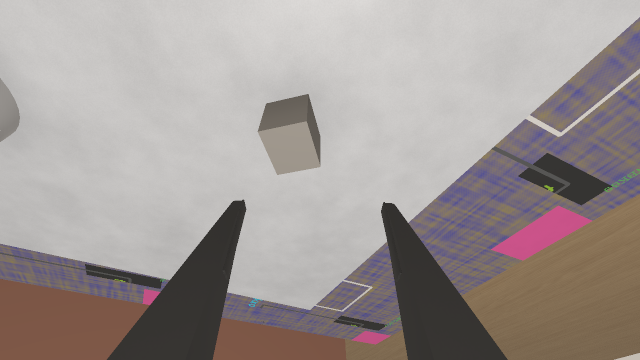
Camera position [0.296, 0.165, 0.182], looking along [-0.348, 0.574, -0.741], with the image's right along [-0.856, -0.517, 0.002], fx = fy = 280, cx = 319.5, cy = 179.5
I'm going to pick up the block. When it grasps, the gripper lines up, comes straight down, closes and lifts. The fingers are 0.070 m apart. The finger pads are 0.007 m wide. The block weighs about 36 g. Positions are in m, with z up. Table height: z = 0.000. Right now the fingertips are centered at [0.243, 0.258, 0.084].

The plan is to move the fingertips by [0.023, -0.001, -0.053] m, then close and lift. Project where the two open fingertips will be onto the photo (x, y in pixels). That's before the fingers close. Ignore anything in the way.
[226, 127] and [339, 130]

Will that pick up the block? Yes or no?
Yes
